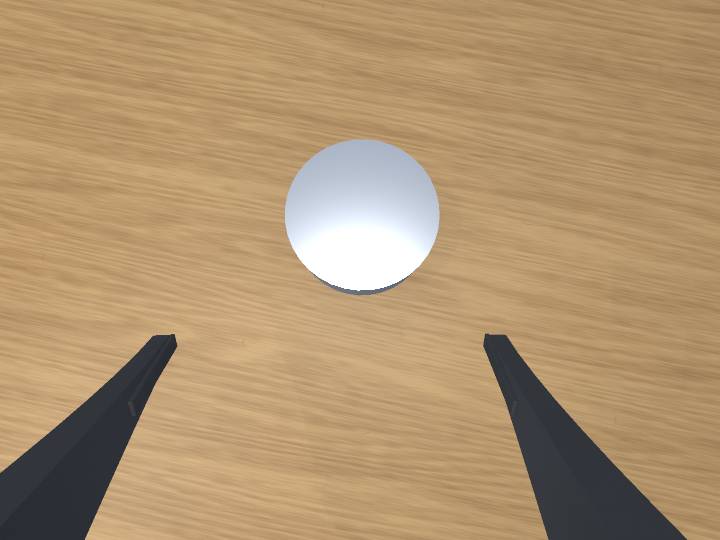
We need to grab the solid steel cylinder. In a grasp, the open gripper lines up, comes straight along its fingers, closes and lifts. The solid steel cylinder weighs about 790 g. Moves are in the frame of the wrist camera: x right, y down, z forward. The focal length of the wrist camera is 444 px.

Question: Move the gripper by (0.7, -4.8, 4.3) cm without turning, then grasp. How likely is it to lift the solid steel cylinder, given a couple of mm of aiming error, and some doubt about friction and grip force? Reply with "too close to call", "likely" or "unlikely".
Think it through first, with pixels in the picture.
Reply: Open fingertips: (234, 213) and (473, 212)
Their height above the table: 2.7 cm
Way in: clear.
The fingers overlap it by 0.5 cm from their tips.
Width at the pads: 6.5 cm
Once gripped, the pads press on it head-on.
Weight: about 790 g
Center of mass: (362, 221)
The pads can hold that.
Answer: likely
